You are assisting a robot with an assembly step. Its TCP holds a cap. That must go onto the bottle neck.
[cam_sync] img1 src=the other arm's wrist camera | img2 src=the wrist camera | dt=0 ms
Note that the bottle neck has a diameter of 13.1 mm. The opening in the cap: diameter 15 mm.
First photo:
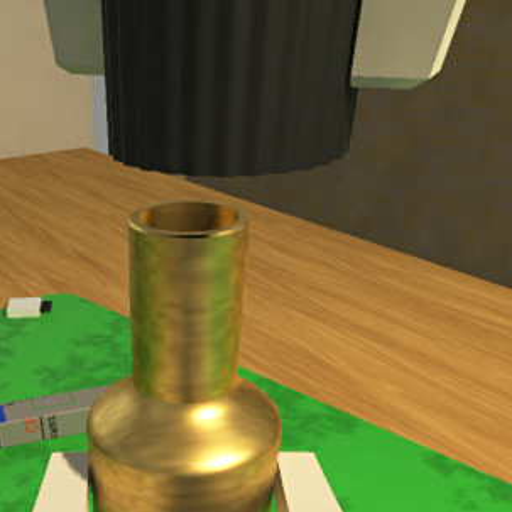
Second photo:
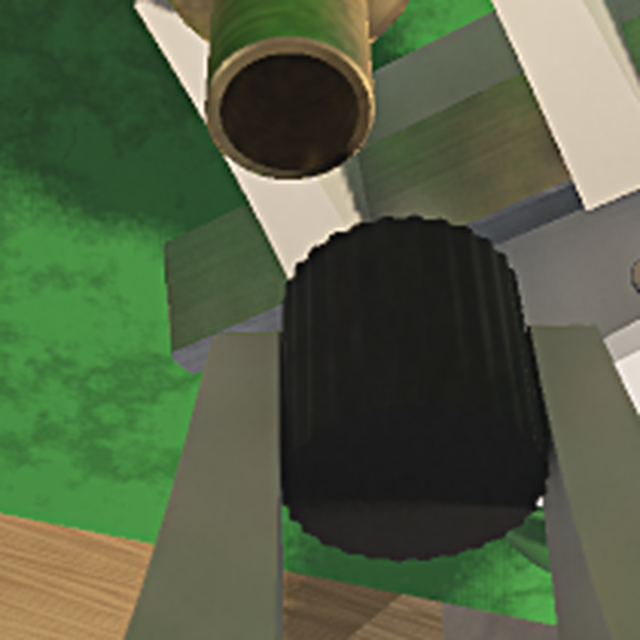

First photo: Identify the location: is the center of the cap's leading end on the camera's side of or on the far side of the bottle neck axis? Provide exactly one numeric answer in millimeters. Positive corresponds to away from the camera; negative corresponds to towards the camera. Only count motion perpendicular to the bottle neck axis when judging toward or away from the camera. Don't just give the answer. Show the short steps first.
The first photo: leading end at [226, 147], bottle neck at [188, 216]
The second photo: leading end at [399, 307], bottle neck at [289, 114]
Let g be the gap along the axis, d the offset away from the first photo's camera, and s the offset to the right in the first photo
s ≈ 3.2 mm
In the first photo it looks 5.0 mm out along the axis: 0.96 g + 0.27 d - 0.01 s = 5.0
In the second photo it looks 14.8 mm out along the axis: 0.59 g - 0.74 d - 0.34 s = 14.8
Solving: g = 9.2 mm, d = -14.1 mm
Final answer: -14.1

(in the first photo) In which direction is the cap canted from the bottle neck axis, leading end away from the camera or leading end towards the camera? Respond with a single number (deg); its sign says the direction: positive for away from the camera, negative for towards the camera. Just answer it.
0

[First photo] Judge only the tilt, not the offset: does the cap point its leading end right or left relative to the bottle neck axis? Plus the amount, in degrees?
0°

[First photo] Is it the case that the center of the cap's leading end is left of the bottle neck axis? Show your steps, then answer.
Leading end at [226, 147], bottle neck at [188, 216]
Gap along the axis ≈ 9.2 mm
Pushed straight on, it lands at [219, 263]
Its miss has a component of 32.7 px right
Scale that way ≈ 10.27 px/mm
Offset = 32.7 / 10.27 = 3.2 mm
Final answer: no
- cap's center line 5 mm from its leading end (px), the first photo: [230, 73]
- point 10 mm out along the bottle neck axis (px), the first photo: [191, 106]
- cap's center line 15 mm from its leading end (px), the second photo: [411, 455]
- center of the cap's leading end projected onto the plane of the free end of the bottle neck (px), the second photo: [393, 229]
